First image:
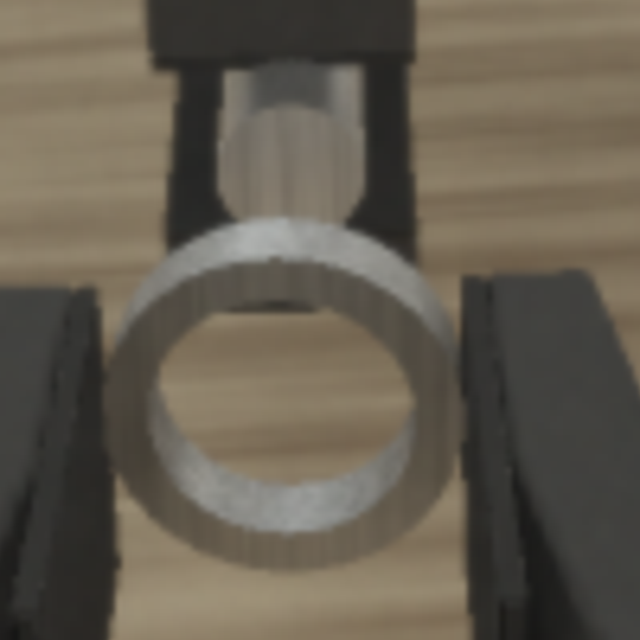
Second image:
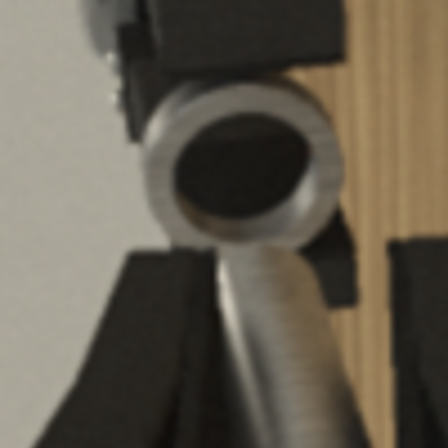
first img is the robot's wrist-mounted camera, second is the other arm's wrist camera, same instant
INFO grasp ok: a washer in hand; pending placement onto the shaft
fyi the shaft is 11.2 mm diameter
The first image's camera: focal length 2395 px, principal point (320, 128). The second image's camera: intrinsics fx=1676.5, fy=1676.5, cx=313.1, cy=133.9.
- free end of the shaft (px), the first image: (290, 174)
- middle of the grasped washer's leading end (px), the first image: (287, 374)
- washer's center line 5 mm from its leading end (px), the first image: (282, 414)
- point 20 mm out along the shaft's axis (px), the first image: (287, 296)
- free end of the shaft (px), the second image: (261, 295)
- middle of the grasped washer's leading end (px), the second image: (245, 178)
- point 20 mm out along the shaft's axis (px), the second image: (237, 209)
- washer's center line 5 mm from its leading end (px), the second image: (240, 159)
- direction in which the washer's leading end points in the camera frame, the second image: [0.15, 0.43, -0.89]
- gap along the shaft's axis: 28 mm
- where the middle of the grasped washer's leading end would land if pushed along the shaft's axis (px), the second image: (279, 294)
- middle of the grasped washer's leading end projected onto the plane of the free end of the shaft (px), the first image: (292, 195)

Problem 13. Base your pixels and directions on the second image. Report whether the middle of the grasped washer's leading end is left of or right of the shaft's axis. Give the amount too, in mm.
right, 2 mm

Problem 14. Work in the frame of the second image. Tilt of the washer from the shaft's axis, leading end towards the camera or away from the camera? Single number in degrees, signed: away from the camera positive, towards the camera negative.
3

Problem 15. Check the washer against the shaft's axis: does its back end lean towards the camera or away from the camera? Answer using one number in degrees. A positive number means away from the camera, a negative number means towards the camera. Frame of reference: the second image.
-3
